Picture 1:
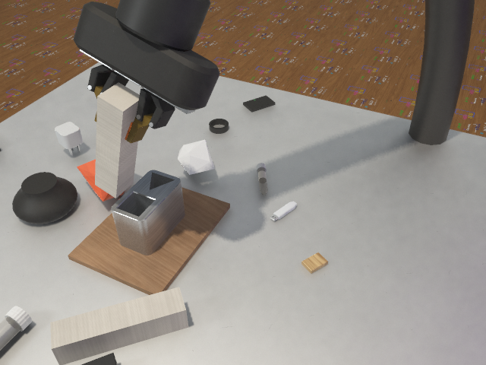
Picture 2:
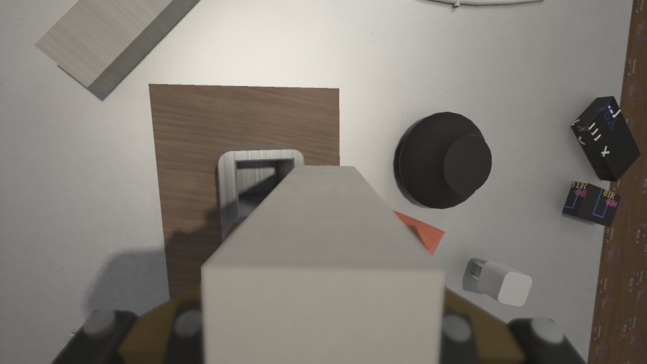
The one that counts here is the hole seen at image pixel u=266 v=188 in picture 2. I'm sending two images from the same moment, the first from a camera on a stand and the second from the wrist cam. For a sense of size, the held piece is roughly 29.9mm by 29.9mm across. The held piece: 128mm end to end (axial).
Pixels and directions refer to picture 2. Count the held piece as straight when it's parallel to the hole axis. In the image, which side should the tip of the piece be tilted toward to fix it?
Left

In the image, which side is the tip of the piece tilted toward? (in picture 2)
Right

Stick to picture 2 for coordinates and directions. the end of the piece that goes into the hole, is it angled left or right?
right

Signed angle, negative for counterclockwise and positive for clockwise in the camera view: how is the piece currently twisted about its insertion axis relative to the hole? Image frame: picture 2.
2°

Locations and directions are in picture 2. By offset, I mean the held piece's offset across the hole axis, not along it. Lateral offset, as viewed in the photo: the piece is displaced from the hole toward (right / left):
Right

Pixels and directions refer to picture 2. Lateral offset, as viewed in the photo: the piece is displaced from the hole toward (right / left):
Right

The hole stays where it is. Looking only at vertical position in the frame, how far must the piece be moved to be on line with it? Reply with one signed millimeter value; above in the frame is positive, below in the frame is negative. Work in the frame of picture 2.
+1.5 mm

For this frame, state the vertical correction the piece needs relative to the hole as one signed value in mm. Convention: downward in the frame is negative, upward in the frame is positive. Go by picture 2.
+1.5 mm
